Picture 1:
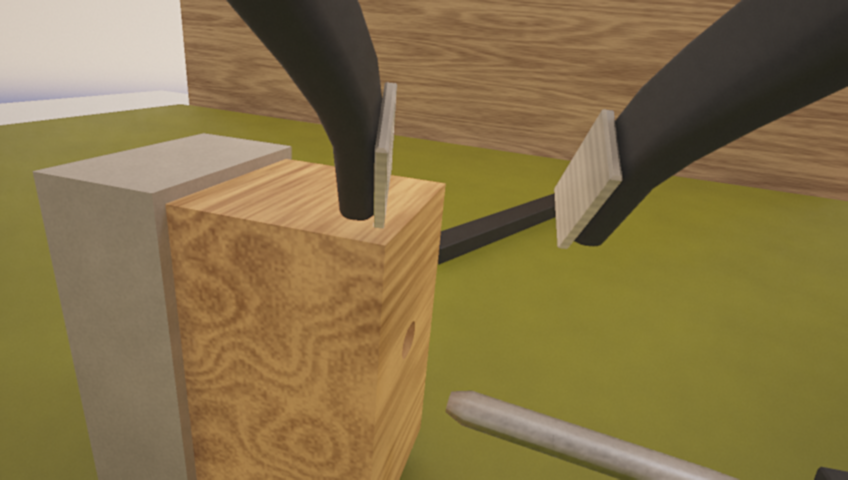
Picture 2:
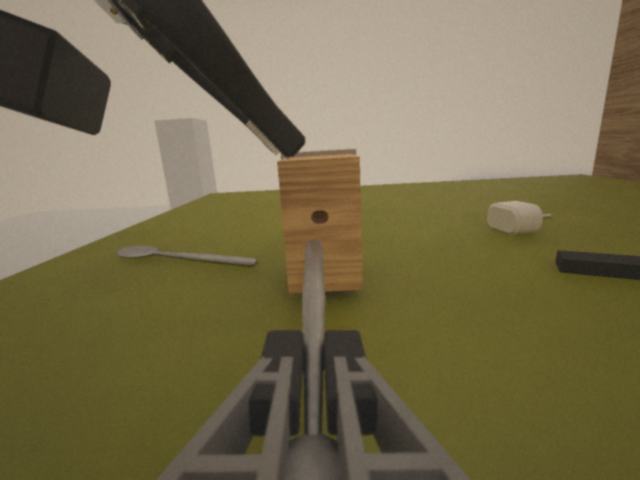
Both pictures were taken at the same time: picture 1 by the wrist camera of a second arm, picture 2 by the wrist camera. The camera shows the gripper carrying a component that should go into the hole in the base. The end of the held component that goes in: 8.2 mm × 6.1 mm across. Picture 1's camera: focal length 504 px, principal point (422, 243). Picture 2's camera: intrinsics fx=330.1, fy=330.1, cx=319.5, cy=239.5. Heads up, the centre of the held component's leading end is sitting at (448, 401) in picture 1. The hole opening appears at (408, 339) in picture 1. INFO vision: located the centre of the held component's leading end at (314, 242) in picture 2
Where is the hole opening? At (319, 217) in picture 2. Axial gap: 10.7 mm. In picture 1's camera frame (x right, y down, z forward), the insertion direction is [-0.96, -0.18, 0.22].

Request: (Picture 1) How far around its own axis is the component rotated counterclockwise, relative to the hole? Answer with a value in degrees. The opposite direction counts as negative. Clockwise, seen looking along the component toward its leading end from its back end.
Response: -4

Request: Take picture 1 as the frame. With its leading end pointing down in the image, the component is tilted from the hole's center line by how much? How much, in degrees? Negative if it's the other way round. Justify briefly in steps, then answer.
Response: Leading end at (448, 401)
30 mm back along its center line: (591, 449)
If it were straight, that would be at (595, 438)
The difference has a component of 11.9 px down in the image
At about 5.25 px/mm, that's 11.9 / 5.25 = 2.3 mm
Its back end leans asin(2.3 / 30) = 4° that way, so its leading end points up in the image
Answer: -4

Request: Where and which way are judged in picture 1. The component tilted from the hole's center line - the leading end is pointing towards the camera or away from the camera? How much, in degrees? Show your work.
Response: Leading end at (448, 401)
30 mm back along its center line: (591, 449)
If it were straight, that would be at (595, 438)
The difference has a component of 1.8 px away from the camera
At about 0.91 px/mm, that's 1.8 / 0.91 = 2.0 mm
Its back end leans asin(2.0 / 30) = 4° that way, so its leading end points towards the camera
Answer: 4 deg towards

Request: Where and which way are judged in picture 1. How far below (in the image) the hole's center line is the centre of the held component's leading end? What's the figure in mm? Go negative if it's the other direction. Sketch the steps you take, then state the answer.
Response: Leading end at (448, 401), hole at (408, 339)
Gap along the axis ≈ 10.7 mm
Pushed straight in, it lands at (400, 389)
Its miss has a component of 50.2 px down in the image
Scale that way ≈ 4.77 px/mm
Offset = 50.2 / 4.77 = 10.5 mm
Answer: 10.5

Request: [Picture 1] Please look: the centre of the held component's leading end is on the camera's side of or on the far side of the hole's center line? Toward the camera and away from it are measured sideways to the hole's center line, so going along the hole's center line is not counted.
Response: far side
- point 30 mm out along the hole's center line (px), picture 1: (550, 372)
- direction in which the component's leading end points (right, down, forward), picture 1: [-0.95, -0.26, 0.18]
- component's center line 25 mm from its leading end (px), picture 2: (313, 265)
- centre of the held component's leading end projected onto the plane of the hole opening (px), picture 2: (314, 236)
